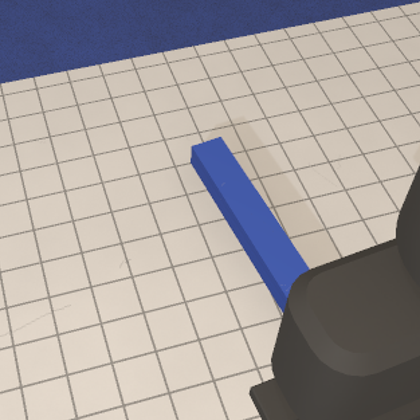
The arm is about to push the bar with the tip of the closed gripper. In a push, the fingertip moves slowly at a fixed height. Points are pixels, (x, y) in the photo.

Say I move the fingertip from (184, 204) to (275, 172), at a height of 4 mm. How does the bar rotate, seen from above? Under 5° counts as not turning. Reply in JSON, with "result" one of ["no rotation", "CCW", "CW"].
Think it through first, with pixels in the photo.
In the photo, it goes mostly right.
The center of mass is at (264, 241).
The push's line passes above the center of mass.
Pushing right, above the center of mass, turns it clockwise.
Answer: {"result": "CW"}
